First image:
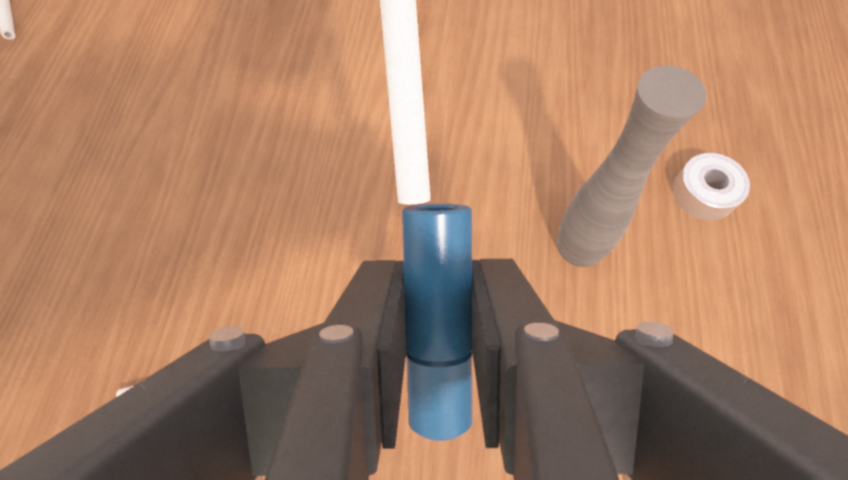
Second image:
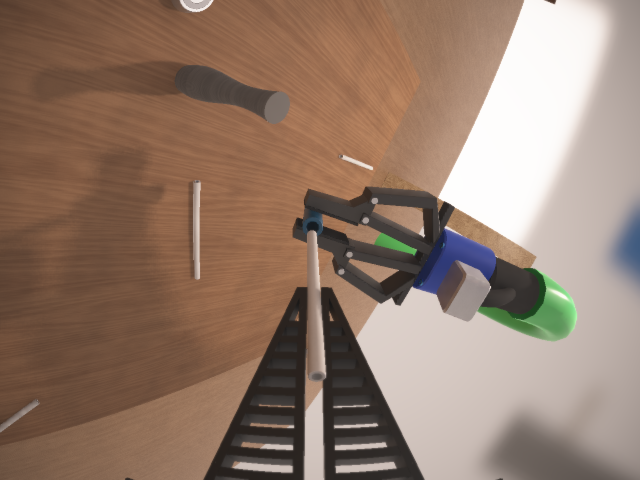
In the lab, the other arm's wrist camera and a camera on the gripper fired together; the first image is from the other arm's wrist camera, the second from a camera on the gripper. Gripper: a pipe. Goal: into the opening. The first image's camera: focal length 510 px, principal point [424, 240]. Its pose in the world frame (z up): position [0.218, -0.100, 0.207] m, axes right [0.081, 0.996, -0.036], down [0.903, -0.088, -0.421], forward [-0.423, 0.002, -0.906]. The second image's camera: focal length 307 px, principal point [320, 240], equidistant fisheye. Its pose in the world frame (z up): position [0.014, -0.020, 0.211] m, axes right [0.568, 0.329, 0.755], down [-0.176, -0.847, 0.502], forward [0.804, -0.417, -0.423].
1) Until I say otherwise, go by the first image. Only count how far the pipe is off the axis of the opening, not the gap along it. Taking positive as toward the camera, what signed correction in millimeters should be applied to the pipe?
-1.0 mm

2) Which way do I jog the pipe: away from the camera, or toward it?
away

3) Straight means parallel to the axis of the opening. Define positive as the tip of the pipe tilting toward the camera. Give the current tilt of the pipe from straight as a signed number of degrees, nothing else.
-3

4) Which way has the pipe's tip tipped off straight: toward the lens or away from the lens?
Away from the lens, by 3°.

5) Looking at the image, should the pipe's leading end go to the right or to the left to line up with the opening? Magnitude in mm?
right, 4.3 mm

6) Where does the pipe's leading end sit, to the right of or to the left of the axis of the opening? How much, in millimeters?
left, 4.3 mm

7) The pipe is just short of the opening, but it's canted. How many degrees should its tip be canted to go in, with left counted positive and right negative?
+3°
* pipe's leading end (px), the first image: [414, 200]
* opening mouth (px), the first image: [436, 207]
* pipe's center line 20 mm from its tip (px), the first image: [405, 92]
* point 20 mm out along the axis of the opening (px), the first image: [435, 101]
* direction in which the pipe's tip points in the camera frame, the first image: [0.08, 0.97, 0.24]
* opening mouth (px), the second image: [312, 227]
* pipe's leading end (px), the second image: [311, 234]
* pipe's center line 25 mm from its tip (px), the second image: [312, 253]
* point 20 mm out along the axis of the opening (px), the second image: [312, 239]
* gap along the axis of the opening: 1.6 mm
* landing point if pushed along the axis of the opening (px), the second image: [311, 233]
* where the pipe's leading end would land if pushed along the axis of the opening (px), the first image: [414, 208]

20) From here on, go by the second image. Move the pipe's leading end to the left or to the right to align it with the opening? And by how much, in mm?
right, 0.4 mm

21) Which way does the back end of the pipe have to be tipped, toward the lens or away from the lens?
Toward the lens

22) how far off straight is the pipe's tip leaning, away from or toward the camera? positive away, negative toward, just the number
-4°
